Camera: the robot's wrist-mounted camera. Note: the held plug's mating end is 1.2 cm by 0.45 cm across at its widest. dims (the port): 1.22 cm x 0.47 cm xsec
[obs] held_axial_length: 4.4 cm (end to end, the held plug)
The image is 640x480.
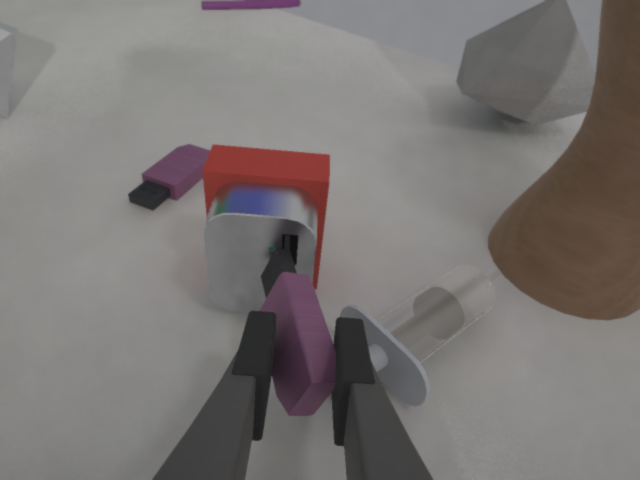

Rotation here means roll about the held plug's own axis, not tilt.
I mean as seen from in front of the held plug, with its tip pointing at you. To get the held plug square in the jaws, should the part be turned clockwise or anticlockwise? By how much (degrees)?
22° clockwise
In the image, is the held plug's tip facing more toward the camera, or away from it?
Away
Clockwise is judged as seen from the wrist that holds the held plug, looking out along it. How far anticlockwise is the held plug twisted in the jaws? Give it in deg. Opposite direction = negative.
-22
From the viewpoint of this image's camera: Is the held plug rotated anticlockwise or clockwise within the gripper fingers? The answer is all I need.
Clockwise
